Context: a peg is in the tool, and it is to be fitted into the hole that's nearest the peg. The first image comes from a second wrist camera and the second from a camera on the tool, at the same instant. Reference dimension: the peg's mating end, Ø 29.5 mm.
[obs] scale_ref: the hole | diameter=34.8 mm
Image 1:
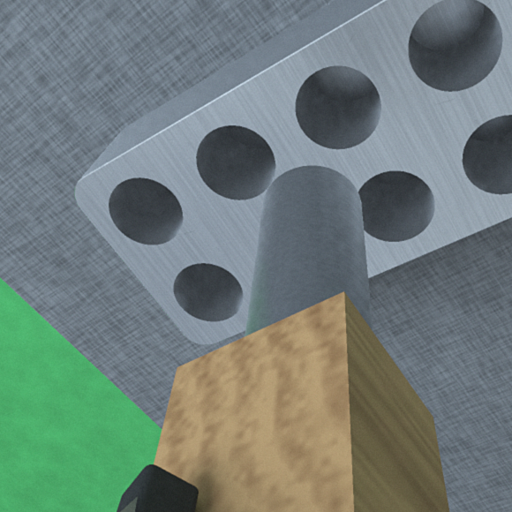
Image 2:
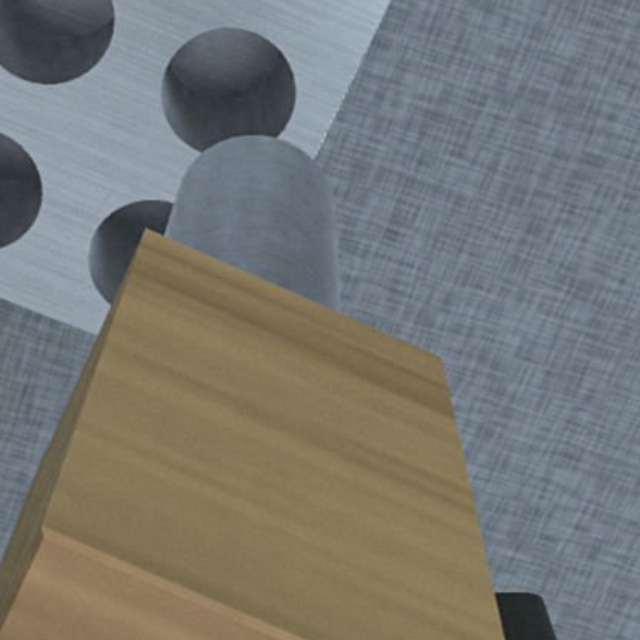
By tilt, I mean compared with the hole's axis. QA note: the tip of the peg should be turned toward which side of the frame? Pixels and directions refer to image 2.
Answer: Left
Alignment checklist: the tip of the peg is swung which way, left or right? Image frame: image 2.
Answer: right
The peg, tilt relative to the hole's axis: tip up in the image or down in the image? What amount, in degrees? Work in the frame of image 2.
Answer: 0°
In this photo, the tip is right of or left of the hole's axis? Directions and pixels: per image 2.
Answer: Right
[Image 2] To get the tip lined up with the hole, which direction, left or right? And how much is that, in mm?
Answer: 2.2 mm left
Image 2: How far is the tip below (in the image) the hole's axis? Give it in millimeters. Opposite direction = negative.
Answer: -1.1
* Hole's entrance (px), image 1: (337, 109)
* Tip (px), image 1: (311, 210)
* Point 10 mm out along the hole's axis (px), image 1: (336, 117)
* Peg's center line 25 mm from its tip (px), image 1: (310, 257)
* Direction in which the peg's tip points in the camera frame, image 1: [0.03, -0.60, 0.80]
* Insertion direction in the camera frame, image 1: [0.11, -0.55, 0.82]
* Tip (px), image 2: (254, 210)
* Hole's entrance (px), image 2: (228, 94)
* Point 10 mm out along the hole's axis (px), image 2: (229, 104)
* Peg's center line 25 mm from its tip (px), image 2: (248, 264)
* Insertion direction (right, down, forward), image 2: [0.02, -0.28, 0.96]
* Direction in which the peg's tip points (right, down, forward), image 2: [0.11, -0.29, 0.95]
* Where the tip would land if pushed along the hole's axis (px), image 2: (237, 89)
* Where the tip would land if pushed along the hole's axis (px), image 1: (331, 107)
